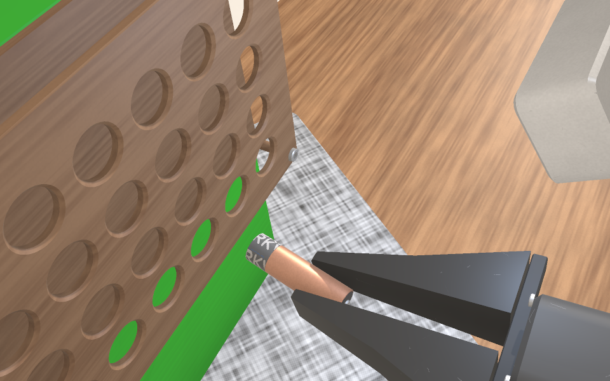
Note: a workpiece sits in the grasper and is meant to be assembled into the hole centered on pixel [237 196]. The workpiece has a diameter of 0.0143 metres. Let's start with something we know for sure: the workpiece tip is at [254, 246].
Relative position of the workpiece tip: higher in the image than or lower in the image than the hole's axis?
lower
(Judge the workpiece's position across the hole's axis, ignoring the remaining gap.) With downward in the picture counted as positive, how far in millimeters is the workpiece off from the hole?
+17.7 mm
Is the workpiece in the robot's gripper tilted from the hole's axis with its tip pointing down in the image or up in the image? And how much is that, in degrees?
10 degrees up
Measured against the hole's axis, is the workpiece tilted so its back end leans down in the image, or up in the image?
down
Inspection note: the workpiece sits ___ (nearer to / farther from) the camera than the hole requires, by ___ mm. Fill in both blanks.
Farther from, 32.9 mm
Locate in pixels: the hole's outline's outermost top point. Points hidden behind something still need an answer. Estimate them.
[245, 177]
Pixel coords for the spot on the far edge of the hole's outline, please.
[245, 199]
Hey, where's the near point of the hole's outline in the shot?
[229, 192]
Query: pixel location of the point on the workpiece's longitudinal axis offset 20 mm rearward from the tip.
[289, 268]
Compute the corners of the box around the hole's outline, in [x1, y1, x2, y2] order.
[226, 177, 248, 214]
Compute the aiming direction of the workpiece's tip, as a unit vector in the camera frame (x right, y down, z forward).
[-0.81, -0.47, 0.35]
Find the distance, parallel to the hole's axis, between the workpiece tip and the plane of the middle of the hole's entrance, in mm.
1.3 mm
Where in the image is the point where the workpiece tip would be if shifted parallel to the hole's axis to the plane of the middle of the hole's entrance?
[252, 245]
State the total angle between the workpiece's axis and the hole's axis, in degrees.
10
